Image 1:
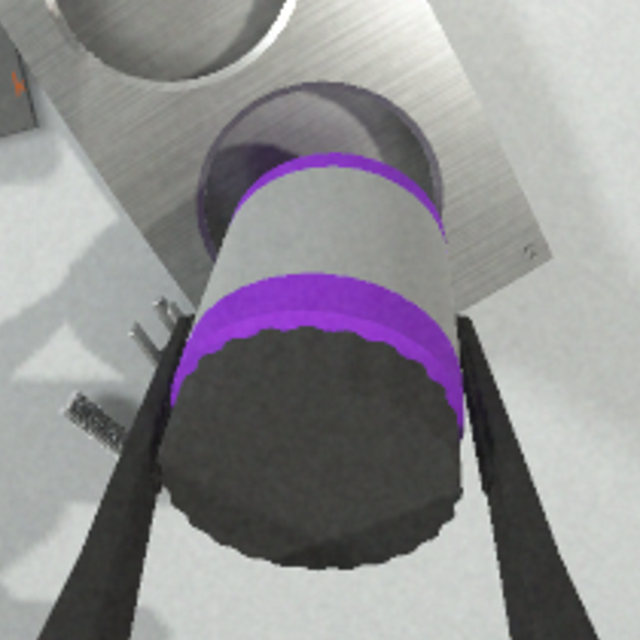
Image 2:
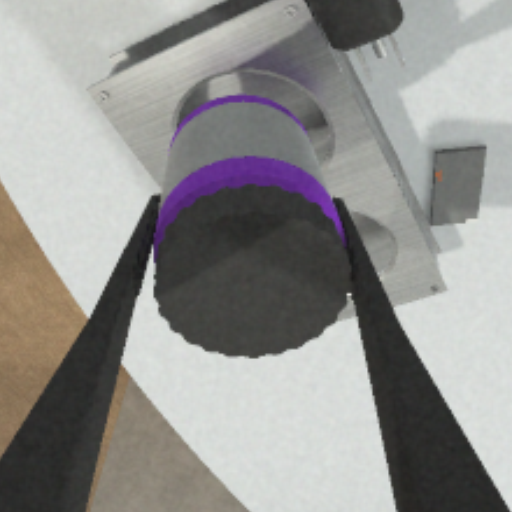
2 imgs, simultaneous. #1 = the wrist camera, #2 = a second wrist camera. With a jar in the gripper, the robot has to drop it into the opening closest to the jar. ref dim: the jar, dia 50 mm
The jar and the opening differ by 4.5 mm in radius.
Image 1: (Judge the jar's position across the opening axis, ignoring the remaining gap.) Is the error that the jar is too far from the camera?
Yes
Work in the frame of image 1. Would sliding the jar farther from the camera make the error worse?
Yes
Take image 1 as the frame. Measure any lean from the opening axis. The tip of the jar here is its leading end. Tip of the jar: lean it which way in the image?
Left
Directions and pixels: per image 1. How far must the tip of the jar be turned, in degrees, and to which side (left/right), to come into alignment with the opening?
13 degrees, left
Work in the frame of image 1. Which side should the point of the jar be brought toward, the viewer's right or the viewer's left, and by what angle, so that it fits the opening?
The viewer's left, 13°
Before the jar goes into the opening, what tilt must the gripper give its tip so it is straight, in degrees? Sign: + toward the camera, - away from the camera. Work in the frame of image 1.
-9°
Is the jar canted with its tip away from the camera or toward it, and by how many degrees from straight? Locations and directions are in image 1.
Tip toward the camera, 9°
